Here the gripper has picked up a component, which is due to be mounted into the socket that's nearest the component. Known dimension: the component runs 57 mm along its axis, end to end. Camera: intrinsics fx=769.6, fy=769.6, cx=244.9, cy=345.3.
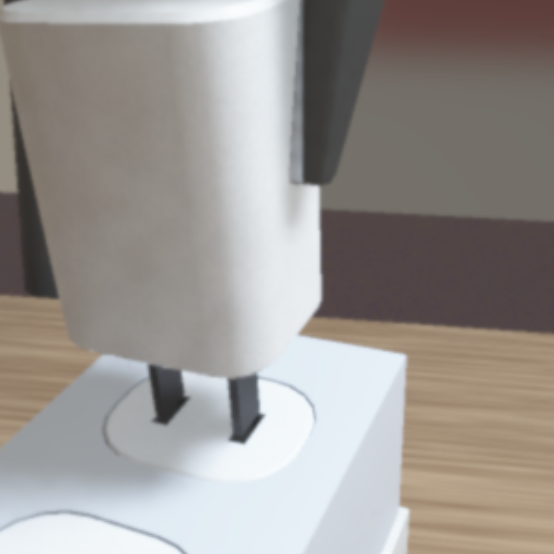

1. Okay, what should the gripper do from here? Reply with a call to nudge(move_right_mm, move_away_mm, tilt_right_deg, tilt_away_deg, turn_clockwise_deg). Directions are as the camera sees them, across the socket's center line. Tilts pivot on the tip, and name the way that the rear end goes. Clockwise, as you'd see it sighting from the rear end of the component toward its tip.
nudge(0.0, 0.0, 0, 0, 0)
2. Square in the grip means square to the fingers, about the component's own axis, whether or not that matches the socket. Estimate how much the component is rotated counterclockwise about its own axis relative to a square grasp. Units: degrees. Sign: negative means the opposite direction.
0.0
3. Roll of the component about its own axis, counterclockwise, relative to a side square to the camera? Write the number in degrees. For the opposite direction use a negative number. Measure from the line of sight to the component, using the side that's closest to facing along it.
-31.8
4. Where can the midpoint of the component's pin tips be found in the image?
(208, 414)
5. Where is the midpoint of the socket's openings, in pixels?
(208, 418)
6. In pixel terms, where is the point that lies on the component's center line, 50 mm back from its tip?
(165, 61)
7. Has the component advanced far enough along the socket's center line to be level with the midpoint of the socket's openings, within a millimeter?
yes
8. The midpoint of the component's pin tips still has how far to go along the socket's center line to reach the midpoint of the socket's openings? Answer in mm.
0.6 mm
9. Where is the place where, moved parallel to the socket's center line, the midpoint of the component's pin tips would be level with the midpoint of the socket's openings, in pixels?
(208, 418)
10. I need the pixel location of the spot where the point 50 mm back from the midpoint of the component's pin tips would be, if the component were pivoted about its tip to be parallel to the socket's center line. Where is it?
(165, 61)
